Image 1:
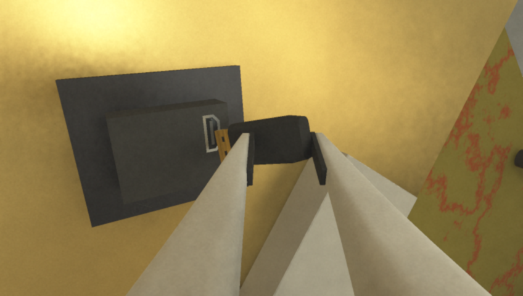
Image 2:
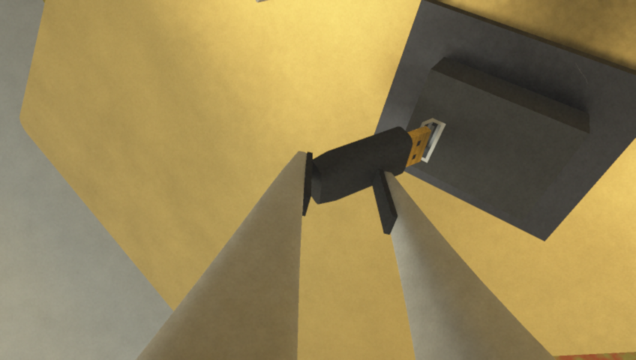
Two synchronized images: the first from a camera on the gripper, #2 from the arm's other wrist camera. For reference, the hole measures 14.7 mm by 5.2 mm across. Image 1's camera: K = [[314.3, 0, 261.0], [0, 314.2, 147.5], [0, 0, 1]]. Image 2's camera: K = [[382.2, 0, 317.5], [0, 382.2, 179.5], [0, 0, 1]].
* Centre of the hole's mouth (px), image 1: (212, 133)
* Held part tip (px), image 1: (220, 145)
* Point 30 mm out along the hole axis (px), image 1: (238, 149)
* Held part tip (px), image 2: (421, 142)
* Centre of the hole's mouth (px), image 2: (426, 139)
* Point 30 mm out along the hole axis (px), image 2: (397, 178)
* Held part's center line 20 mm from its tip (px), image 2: (373, 160)
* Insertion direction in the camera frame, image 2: [0.50, -0.47, 0.72]
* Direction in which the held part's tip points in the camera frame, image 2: [0.87, -0.33, 0.36]
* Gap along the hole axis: 10 mm
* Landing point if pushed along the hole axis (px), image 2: (430, 131)
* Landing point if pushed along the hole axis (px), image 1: (213, 140)
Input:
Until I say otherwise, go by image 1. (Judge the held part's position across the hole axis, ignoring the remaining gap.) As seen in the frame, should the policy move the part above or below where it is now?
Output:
Above
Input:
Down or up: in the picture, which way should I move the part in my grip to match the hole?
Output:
up
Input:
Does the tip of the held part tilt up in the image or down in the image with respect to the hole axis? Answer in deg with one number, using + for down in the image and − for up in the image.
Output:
13
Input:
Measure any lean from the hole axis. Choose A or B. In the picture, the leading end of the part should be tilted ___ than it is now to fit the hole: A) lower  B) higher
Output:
B
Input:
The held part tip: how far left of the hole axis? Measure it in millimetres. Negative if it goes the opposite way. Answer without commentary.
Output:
0
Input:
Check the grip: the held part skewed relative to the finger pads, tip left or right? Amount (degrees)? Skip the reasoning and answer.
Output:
54° left
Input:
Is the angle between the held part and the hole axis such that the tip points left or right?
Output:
Left
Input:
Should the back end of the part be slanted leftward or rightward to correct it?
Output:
It should be slanted leftward.
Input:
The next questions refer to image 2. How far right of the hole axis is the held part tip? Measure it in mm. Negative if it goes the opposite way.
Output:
1
